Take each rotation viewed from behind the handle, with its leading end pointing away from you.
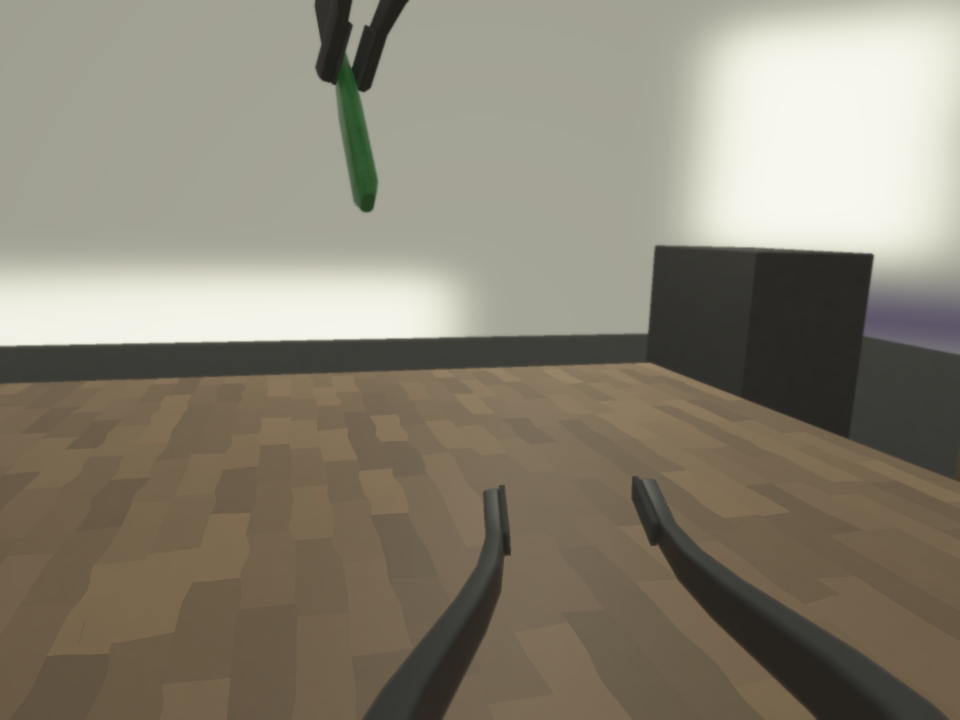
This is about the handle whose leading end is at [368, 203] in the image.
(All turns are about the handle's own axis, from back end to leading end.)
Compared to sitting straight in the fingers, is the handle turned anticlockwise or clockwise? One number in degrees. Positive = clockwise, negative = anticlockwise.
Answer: 16
